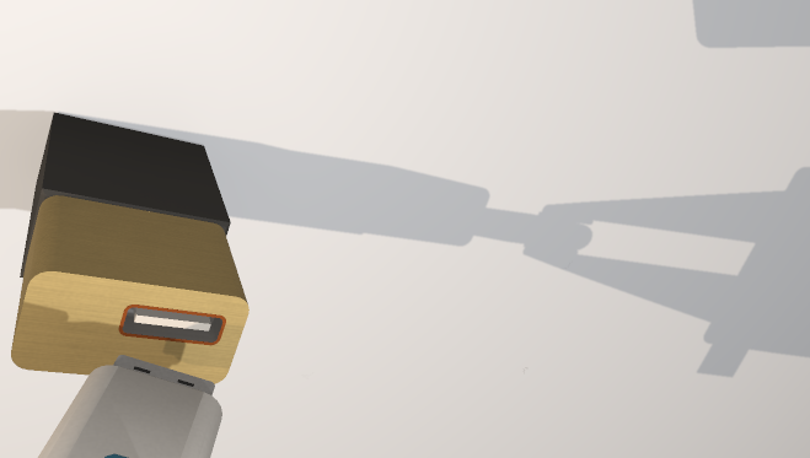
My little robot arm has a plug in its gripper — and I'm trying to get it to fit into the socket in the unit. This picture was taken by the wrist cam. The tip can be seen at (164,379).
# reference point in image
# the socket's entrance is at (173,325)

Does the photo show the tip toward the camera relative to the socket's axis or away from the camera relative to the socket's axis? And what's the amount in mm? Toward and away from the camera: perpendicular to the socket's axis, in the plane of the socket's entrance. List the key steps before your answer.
Tip at (164,379), socket at (173,325)
Gap along the axis ≈ 12.1 mm
Pushed straight in, it lands at (159,344)
Its miss has a component of 16.2 px away from the camera
Scale that way ≈ 3.87 px/mm
Offset = 16.2 / 3.87 = 4.2 mm
Answer: 4.2 mm away

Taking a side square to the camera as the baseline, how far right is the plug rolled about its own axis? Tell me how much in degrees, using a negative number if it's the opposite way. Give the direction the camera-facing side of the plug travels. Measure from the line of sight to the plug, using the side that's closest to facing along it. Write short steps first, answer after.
Across its tip, its midline runs from (115,365) to (212,394)
Square to the camera, that would run from (116,361) to (210,398)
So it's rolled about 5° left
Answer: -5

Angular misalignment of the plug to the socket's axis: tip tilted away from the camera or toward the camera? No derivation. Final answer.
away
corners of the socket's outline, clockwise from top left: (128,306), (224,318), (215,342), (121,332)
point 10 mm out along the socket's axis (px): (178,353)
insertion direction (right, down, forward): [-0.32, -0.38, 0.87]
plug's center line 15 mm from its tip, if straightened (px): (170,431)
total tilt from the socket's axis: 19°
